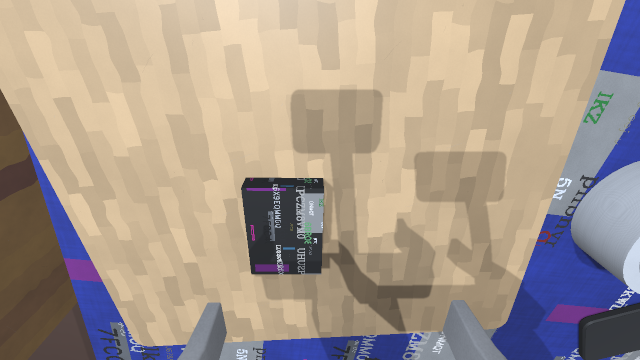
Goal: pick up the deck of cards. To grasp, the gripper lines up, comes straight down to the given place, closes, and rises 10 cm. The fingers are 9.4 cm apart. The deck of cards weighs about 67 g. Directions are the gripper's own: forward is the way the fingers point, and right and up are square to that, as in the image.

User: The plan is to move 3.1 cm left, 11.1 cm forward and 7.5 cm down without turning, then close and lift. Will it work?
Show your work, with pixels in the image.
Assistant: Open fingertips: (234, 265) and (342, 264)
Their height above the table: 0.8 cm
Way in: clear.
The fingers overlap it by 0.9 cm from their tips.
Width at the pads: 5.9 cm
Once gripped, the pads press on it head-on.
Weight: about 67 g
Center of mass: (285, 228), 3.8 cm horizontally from the middle of where it's gripped
The pads can hold that.
Answer: Yes.

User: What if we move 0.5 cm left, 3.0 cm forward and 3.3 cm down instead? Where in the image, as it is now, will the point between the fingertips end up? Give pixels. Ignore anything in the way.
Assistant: (322, 311)

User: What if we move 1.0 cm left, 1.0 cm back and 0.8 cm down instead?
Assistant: (313, 352)

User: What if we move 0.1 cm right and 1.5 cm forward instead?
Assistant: (336, 289)

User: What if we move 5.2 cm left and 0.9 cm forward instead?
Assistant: (217, 301)
